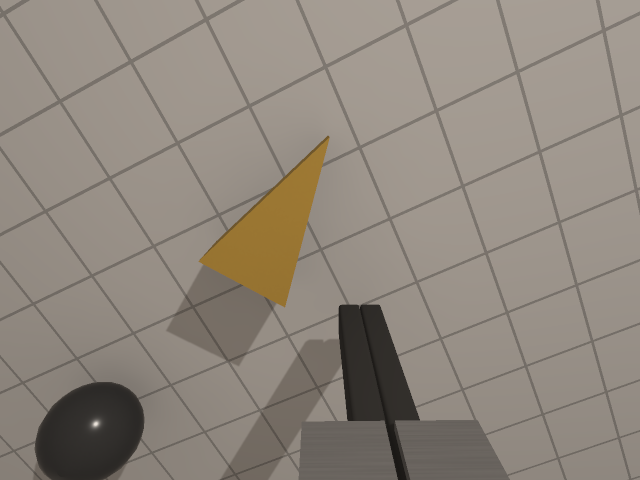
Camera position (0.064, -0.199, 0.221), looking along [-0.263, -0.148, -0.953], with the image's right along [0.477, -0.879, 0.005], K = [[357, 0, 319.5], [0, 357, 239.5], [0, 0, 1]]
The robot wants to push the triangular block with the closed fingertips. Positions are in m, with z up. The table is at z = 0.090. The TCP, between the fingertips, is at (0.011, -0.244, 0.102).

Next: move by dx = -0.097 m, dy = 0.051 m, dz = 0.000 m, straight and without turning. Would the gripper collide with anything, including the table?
Yes

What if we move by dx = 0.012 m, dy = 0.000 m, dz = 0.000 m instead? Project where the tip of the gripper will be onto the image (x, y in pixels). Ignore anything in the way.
(375, 293)
